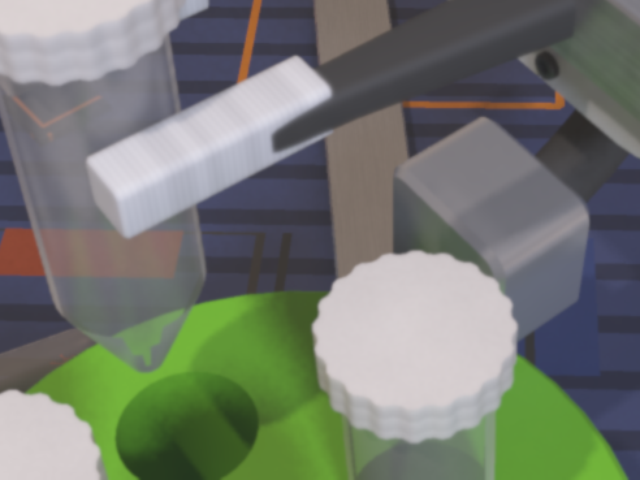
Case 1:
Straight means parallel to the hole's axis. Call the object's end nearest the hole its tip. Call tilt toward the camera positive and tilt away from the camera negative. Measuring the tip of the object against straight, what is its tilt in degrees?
-2.5°

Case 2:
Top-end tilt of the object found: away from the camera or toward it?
The top end is tilted 2.5° toward the camera.

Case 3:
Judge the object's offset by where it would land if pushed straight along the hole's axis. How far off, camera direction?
1 mm too close to the camera.

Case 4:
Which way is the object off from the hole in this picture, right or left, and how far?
Left, 4 mm
